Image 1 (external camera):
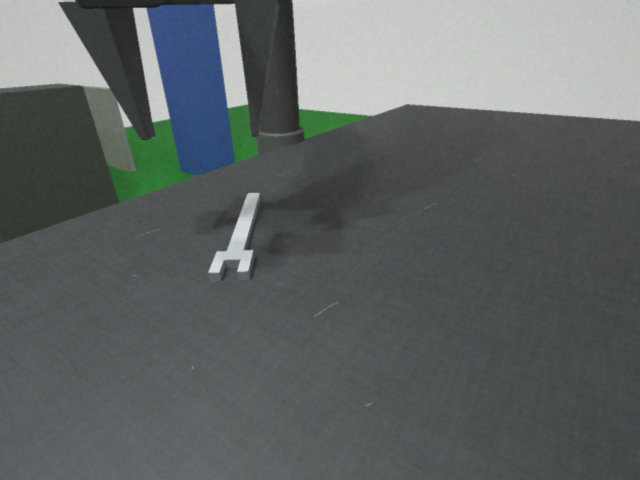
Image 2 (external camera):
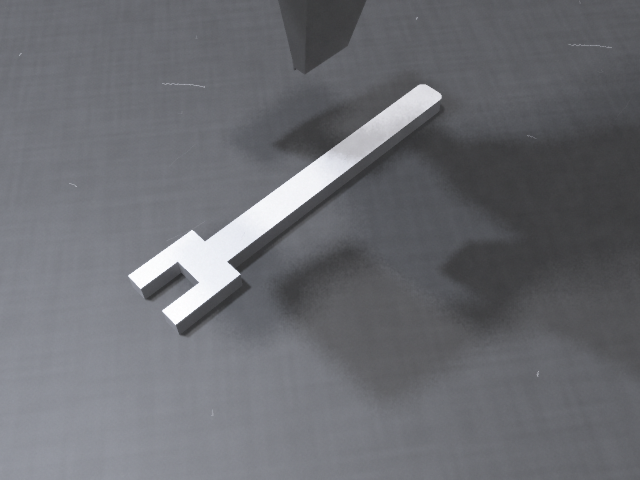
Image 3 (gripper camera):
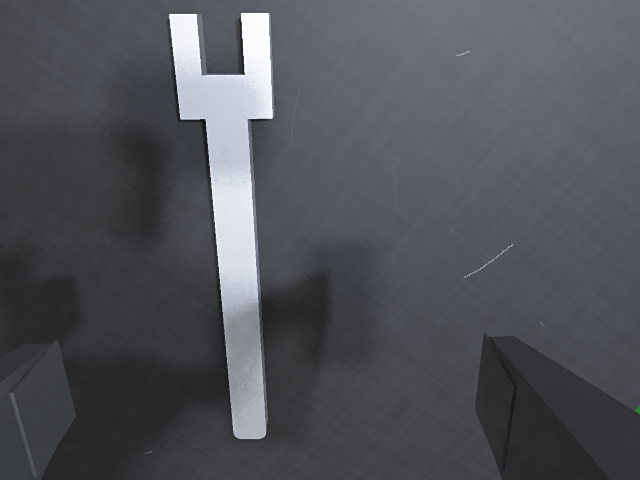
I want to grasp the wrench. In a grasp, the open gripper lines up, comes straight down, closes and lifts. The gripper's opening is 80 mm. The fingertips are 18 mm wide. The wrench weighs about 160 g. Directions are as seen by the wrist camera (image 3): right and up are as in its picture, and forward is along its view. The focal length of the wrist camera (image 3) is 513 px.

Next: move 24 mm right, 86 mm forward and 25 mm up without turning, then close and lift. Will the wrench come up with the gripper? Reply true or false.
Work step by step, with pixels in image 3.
Open fingertips: (250, 244) and (471, 241)
Their height above the table: 5 mm
Way in: a finger hits the wrench at (245, 225).
Answer: false

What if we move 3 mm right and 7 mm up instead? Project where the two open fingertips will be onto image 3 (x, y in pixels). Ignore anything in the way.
(80, 341) and (491, 335)

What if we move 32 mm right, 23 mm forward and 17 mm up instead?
(247, 282) and (582, 276)
